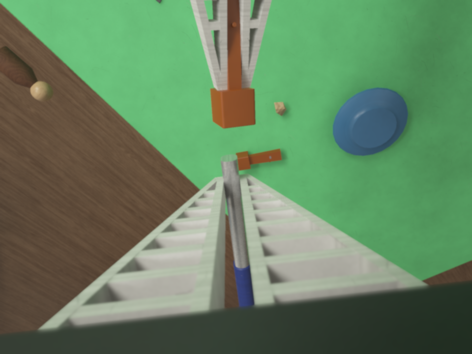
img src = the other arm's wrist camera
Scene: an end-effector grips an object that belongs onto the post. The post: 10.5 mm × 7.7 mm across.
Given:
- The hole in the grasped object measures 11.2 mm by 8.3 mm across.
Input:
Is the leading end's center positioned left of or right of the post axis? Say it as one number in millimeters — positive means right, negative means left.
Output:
4.2
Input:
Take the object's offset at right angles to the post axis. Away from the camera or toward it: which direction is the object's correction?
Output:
Toward the camera.
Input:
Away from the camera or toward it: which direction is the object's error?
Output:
Away from the camera.
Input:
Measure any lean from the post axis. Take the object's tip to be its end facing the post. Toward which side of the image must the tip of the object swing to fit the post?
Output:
Right
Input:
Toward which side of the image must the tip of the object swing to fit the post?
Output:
Right
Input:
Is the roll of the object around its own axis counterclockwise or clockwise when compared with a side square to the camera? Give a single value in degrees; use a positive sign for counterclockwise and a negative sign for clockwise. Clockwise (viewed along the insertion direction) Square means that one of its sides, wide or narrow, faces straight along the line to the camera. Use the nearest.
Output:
18
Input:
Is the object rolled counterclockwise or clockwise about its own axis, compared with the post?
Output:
Counterclockwise
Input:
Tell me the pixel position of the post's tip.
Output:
(228, 157)
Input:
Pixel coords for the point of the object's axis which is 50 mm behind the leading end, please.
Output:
(227, 9)
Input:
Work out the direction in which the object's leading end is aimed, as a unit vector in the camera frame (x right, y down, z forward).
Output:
[0.05, 0.93, 0.37]
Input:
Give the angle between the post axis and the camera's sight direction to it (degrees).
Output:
72°
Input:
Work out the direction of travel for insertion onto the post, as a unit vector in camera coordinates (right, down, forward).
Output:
[0.11, 0.93, 0.36]
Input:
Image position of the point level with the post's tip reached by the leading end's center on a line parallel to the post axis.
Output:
(236, 146)
